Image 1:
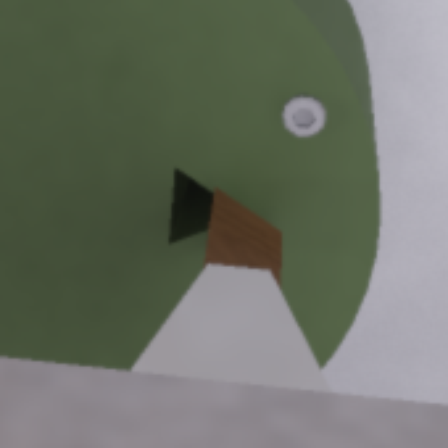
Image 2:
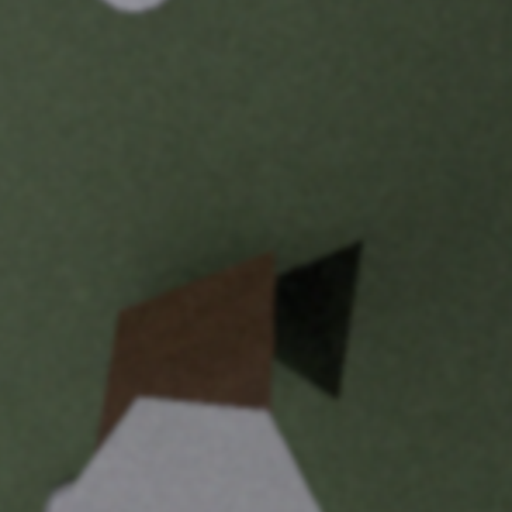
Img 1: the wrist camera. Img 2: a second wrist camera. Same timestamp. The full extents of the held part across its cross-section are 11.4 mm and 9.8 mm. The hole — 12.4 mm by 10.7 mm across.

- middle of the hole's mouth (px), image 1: [196, 209]
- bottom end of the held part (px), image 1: [234, 226]
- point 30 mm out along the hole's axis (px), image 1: [165, 315]
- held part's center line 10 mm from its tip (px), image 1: [231, 258]
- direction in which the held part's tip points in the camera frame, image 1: [0.03, -0.53, 0.85]
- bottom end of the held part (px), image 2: [216, 321]
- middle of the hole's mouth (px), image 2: [299, 317]
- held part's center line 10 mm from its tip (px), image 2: [210, 389]
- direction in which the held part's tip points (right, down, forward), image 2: [0.03, -0.53, 0.85]
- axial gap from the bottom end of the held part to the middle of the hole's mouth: 0.3 cm
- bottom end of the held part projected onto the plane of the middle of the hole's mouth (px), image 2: [215, 303]
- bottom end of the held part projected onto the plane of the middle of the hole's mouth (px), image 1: [236, 217]
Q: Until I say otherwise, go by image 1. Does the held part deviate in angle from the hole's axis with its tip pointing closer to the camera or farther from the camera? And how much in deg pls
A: 1° farther
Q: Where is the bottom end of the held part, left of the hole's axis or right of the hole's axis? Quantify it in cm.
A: 0.6 cm right
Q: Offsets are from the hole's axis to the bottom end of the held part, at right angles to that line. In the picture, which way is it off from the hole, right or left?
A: right
